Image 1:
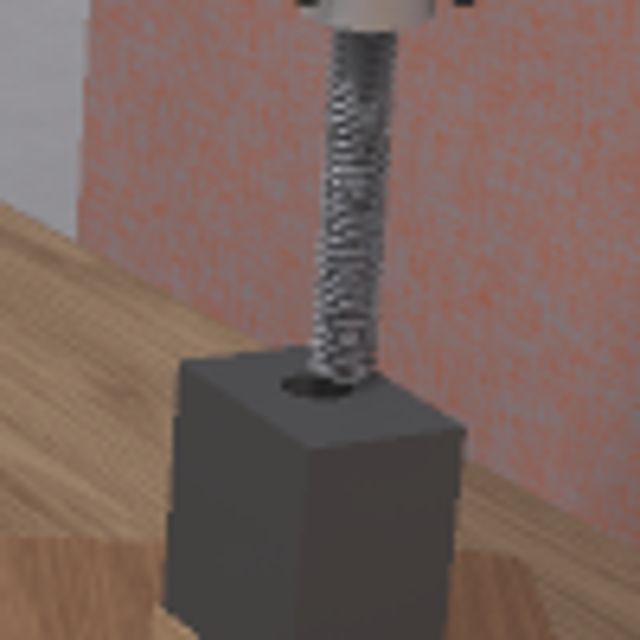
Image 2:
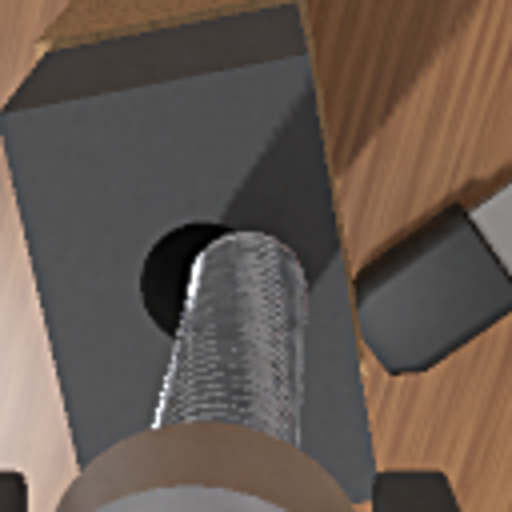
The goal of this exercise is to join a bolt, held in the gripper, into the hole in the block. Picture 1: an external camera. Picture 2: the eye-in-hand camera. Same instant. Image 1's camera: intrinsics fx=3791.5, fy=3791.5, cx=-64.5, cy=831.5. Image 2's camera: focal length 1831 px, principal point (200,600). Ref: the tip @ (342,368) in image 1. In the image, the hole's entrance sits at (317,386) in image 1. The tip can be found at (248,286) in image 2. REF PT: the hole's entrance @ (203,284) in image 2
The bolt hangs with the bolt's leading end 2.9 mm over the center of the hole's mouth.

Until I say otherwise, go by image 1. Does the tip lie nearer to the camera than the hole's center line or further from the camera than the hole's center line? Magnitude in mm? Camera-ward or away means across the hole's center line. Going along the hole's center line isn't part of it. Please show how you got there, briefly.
Image 1: tip at (342,368), hole at (317,386)
Image 2: tip at (248,286), hole at (203,284)
Let g be the gap along the axis, d the offset away from image 1's camera, and s the offset to the right in image 1
s ≈ 4.2 mm
In image 1 it looks 3.5 mm out along the axis: 0.94 g + 0.33 d = 3.5
In image 2 it looks -0.2 mm out along the axis: 0.24 g - 0.93 d + 0.26 s = -0.2
Solving: g = 3.0 mm, d = 2.2 mm
So: further, 2.2 mm

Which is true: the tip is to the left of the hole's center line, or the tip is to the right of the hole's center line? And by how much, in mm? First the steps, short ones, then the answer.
Tip at (342,368), hole at (317,386)
Gap along the axis ≈ 2.9 mm
Pushed straight in, it lands at (341,384)
Its miss has a component of 23.6 px to the right
Scale that way ≈ 5.67 px/mm
Offset = 23.6 / 5.67 = 4.2 mm
So: right, 4.2 mm

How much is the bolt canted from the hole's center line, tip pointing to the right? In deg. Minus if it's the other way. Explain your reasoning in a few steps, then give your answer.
Tip at (342,368)
50 mm back along its center line: (360,97)
If it were straight, that would be at (367,91)
The difference has a component of 6.0 px to the left
At about 5.88 px/mm, that's 6.0 / 5.88 = 1.0 mm
Its rear end leans asin(1.0 / 50) = 1° that way, so its tip points to the right
So: 1

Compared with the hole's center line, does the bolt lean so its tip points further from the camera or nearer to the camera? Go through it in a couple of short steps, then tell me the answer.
If it were straight, the bolt would be seen about 71° from end-on
It's seen about 67° from end-on
Its rear end leans 71 - 67 = 4° nearer to the camera, so its tip points further from the camera
So: further
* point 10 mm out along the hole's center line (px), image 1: (321,333)
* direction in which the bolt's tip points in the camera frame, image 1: [-0.01, 0.86, 0.51]
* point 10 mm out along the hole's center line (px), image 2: (200,310)
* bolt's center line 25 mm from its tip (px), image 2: (236,372)
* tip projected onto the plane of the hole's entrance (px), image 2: (248,279)

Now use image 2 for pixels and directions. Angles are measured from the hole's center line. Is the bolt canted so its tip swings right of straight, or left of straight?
Right

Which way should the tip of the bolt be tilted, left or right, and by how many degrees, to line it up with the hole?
Left, 3 degrees

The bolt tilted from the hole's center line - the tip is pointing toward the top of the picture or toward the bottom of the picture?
up
